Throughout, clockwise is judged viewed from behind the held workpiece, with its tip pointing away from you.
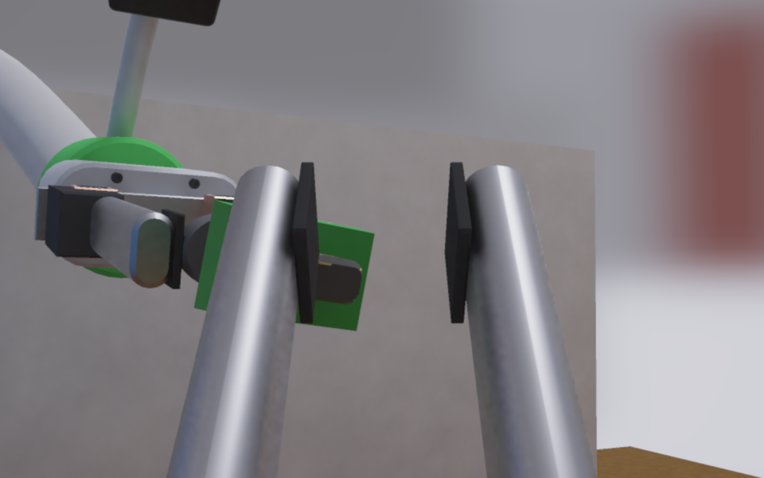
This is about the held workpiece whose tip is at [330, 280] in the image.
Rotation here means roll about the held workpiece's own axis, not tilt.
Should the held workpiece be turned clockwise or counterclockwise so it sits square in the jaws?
Clockwise
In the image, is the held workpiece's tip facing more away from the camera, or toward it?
Toward
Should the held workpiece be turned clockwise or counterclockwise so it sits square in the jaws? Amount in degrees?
Clockwise, 7°
